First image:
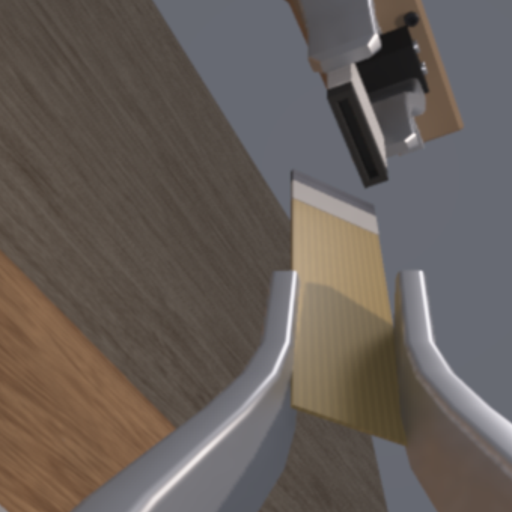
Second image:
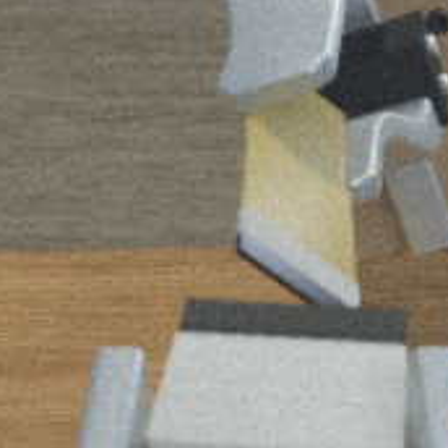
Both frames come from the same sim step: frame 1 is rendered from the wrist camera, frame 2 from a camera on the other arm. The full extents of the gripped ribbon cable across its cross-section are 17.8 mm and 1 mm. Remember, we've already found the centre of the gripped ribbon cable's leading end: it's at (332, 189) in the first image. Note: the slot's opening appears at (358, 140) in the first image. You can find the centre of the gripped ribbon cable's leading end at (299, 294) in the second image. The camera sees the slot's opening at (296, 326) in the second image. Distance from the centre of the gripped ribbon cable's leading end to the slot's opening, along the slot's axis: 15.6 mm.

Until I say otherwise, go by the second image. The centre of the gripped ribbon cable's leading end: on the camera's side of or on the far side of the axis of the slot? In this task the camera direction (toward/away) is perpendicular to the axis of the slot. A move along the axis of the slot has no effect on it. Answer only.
far side

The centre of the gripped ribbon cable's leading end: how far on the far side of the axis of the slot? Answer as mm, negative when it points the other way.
6.1

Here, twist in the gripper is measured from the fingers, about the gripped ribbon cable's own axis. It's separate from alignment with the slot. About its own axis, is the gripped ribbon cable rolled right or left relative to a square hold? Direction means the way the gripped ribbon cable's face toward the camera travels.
left

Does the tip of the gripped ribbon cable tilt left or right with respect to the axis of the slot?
right

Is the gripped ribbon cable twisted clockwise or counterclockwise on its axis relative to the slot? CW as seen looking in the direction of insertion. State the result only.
counterclockwise

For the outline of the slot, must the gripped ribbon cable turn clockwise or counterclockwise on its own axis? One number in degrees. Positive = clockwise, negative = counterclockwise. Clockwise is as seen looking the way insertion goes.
40

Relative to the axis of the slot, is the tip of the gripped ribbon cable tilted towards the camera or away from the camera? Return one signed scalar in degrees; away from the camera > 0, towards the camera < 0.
1
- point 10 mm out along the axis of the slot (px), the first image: (359, 161)
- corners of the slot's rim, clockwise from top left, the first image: (337, 102), (347, 99), (378, 176), (369, 179)
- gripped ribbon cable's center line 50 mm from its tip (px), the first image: (349, 383)
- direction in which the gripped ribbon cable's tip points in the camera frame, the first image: [-0.08, -0.52, 0.85]
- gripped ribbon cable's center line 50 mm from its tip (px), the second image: (299, 103)
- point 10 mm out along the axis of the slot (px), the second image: (304, 275)
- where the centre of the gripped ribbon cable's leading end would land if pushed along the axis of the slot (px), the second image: (286, 374)
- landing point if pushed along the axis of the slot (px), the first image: (333, 154)

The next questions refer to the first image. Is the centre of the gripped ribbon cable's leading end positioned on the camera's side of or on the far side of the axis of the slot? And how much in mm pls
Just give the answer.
far side, 3.0 mm

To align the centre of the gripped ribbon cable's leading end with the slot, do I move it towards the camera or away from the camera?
towards
